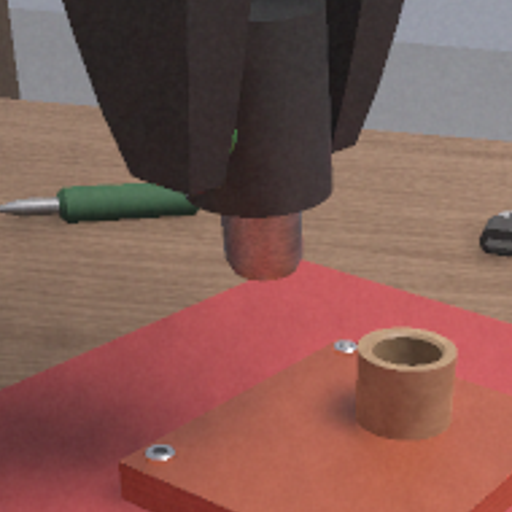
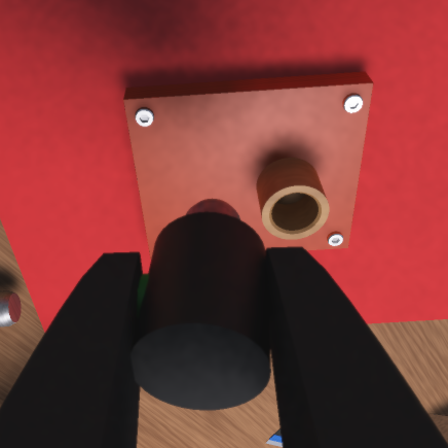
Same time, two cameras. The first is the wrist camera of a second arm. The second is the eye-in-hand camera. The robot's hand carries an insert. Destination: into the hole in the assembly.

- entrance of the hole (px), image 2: [295, 213]
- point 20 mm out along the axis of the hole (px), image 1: [413, 254]
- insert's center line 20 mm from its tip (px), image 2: [208, 272]
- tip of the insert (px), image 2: [213, 217]
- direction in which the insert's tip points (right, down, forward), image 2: [0.07, -0.62, 0.78]
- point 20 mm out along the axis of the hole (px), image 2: [307, 258]
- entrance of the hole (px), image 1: [407, 348]
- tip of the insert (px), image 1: [265, 266]
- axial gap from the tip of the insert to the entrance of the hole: 21 mm
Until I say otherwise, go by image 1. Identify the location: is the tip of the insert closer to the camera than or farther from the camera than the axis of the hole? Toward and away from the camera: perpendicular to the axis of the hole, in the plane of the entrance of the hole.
closer
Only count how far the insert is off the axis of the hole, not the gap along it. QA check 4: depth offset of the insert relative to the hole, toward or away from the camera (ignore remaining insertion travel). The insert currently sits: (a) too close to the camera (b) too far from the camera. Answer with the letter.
a
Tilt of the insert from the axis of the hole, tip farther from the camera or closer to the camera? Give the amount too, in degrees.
4° farther
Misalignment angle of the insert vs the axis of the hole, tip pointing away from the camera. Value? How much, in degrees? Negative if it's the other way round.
4
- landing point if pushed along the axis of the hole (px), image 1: [266, 368]
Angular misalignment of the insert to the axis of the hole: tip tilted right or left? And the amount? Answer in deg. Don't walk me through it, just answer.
3° right
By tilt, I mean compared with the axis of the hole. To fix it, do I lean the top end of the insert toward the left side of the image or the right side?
Right side
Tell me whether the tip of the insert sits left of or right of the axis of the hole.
left
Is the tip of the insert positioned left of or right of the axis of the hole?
left
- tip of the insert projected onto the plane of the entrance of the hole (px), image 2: [210, 173]
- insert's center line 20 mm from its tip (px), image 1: [256, 159]
